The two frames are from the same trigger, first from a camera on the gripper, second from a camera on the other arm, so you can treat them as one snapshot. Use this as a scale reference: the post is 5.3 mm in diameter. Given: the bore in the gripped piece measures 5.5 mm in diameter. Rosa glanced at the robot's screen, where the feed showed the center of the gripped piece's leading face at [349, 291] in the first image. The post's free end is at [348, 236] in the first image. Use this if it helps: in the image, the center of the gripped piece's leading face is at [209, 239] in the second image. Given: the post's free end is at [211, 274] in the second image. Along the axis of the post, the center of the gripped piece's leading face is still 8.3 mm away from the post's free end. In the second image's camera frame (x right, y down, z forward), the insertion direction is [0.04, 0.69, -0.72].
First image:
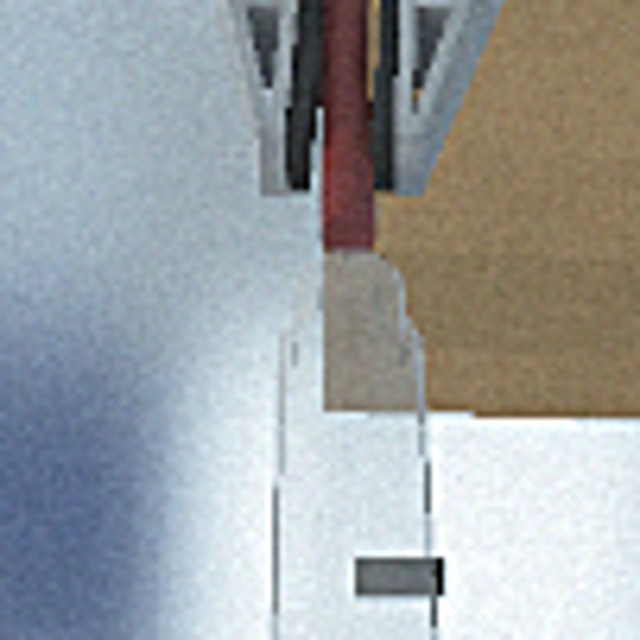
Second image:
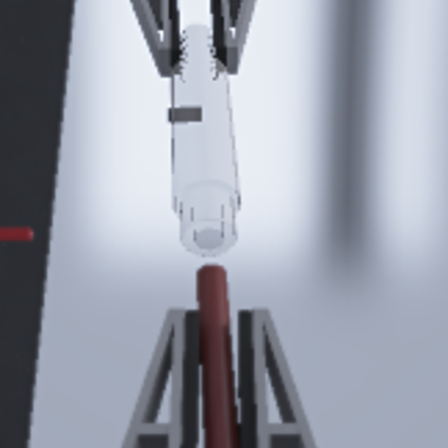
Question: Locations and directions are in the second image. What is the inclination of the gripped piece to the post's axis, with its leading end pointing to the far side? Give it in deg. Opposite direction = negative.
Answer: 0

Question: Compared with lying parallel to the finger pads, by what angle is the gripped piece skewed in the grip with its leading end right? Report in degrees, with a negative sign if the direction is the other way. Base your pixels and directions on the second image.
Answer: 0
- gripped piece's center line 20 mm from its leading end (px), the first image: [351, 440]
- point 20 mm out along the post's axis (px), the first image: [350, 375]
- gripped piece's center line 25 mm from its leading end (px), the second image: [203, 147]
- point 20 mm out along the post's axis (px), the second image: [206, 193]
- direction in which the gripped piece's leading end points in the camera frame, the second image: [0.04, 0.69, -0.72]
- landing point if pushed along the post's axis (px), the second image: [211, 274]
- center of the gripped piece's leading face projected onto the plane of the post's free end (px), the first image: [348, 236]

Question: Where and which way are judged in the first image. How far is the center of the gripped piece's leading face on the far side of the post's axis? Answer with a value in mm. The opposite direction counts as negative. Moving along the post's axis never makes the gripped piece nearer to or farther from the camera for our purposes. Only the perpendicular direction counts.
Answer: 0.0
